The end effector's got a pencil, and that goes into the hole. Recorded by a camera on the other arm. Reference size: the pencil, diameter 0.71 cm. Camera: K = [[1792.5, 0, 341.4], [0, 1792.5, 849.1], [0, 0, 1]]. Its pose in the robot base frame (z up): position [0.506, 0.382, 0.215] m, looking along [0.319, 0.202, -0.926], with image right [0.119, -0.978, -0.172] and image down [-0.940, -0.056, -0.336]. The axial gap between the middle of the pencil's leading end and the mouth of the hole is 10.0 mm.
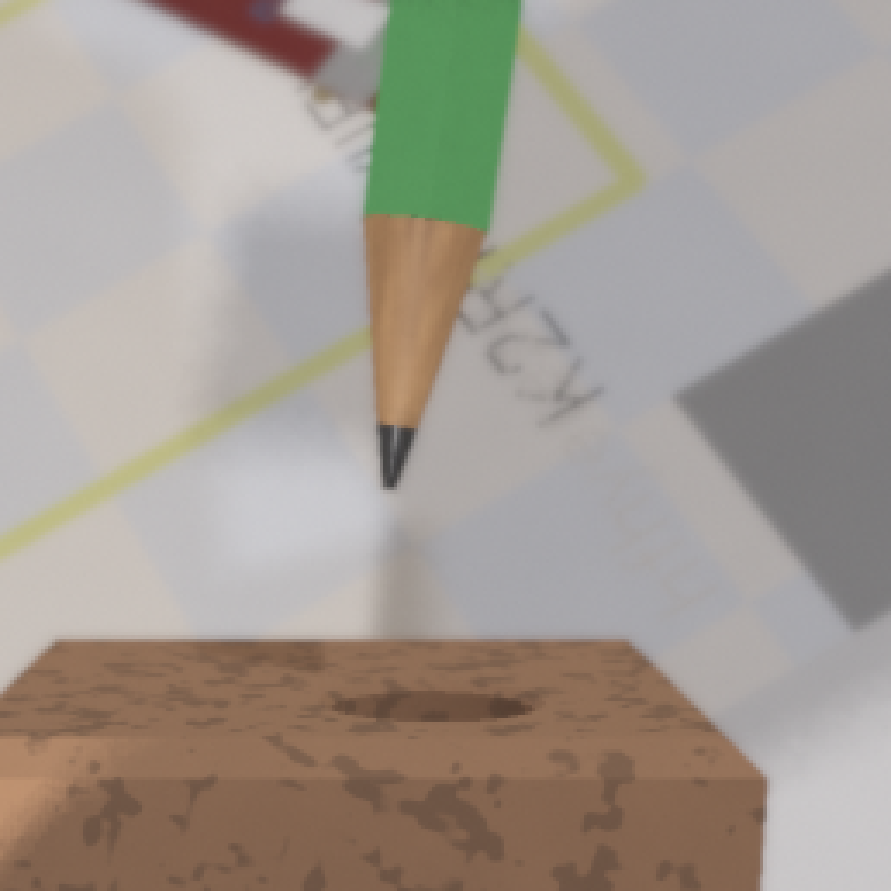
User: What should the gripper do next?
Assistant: Swing the pencil's rear end 7.4 degrees left and 3.1 degrees towards the camera, pivoting on its leading end. Shift the pencil 2.3 mm right and 3.0 mm towards the camera. Then guide it straight in.
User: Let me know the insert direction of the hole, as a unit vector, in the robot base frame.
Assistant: [-0.82, 0.00, -0.57]
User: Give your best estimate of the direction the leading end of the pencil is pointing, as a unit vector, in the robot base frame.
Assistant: [-0.86, 0.12, -0.50]
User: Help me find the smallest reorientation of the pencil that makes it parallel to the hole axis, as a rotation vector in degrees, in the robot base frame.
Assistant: [-4, -4, 6]
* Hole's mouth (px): [431, 700]
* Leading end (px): [388, 490]
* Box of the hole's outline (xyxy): [330, 682, 535, 720]
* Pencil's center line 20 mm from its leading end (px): [446, 64]
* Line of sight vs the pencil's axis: 88.9 degrees
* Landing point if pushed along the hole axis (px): [387, 689]
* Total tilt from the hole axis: 8.0 degrees
